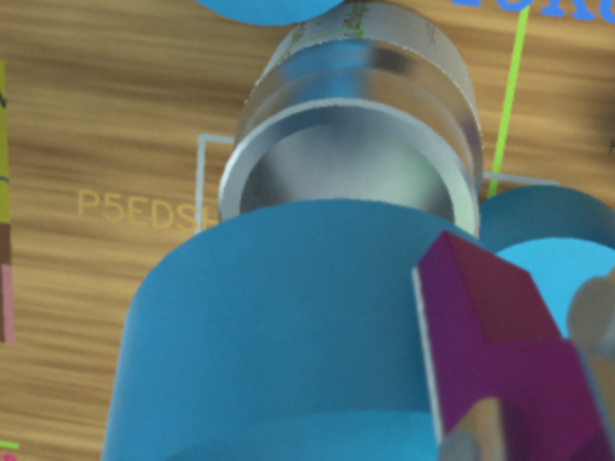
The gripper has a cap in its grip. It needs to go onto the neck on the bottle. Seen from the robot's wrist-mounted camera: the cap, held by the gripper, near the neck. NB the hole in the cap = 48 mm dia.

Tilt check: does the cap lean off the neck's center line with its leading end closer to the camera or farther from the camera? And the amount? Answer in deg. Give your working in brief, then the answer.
Leading end at [323, 337]
10 mm back along its center line: [329, 409]
If it were straight, that would be at [313, 393]
The difference has a component of 16.6 px farther from the camera
At about 6.75 px/mm, that's 16.6 / 6.75 = 2.5 mm
Its rear end leans asin(2.5 / 10) = 14° that way, so its leading end points closer to the camera
Answer: Closer, 14 degrees
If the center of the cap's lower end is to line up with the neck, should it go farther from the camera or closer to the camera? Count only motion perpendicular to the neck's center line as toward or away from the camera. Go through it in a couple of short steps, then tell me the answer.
Leading end at [323, 337], neck at [345, 223]
Gap along the axis ≈ 37.7 mm
Pushed straight on, it lands at [348, 198]
Its miss has a component of 25.4 px closer to the camera
Scale that way ≈ 4.96 px/mm
Offset = 25.4 / 4.96 = 5.1 mm
Answer: Farther
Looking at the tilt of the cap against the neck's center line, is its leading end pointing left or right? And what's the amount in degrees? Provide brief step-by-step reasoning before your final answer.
Leading end at [323, 337]
10 mm back along its center line: [329, 409]
If it were straight, that would be at [313, 393]
The difference has a component of 18.3 px right
At about 8.38 px/mm, that's 18.3 / 8.38 = 2.2 mm
Its rear end leans asin(2.2 / 10) = 13° that way, so its leading end points left
Answer: Left, 13 degrees
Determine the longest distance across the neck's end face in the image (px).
254 px
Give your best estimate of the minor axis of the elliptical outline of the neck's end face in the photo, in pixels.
222 px
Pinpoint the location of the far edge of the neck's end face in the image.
[326, 327]
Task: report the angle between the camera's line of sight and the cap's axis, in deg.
54 degrees
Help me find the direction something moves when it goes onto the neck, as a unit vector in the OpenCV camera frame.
[0.11, -0.30, 0.95]
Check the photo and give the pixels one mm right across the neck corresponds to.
5.6
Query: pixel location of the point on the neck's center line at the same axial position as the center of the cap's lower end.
[319, 369]
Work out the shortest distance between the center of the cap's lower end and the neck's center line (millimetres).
5.1 mm
